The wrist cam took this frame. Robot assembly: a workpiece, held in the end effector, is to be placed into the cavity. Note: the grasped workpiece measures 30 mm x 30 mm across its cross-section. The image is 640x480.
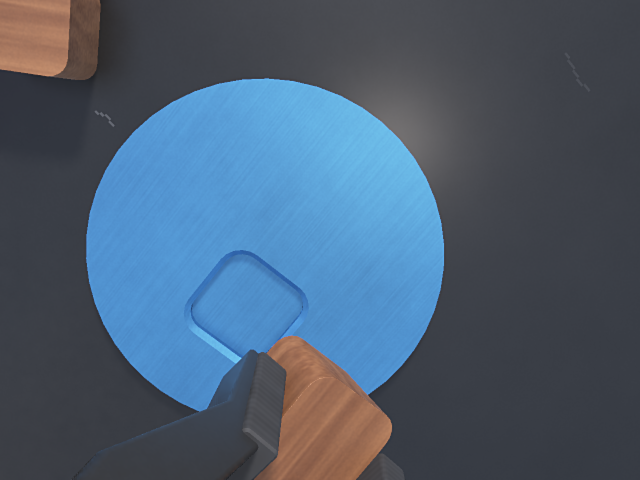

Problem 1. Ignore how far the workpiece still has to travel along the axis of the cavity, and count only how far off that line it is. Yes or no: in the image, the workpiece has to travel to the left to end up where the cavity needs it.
Yes

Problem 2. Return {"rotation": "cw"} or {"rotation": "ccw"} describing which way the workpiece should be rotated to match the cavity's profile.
{"rotation": "ccw"}

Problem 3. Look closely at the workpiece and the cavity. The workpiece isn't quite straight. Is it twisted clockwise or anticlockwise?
clockwise

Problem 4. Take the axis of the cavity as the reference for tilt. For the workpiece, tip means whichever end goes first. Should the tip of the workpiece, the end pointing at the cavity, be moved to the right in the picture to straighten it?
Yes

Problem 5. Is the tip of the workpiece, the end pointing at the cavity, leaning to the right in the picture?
No

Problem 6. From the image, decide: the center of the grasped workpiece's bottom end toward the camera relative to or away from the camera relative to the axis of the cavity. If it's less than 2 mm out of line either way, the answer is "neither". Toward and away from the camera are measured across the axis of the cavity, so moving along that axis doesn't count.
Away
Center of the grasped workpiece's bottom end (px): (290, 397)
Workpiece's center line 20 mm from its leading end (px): (317, 438)
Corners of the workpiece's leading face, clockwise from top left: (287, 327), (358, 381), (292, 462), (214, 415)
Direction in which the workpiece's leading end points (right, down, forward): [-0.38, -0.25, 0.89]
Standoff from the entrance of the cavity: 47.4 mm
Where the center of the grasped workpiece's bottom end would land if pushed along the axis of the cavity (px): (294, 331)
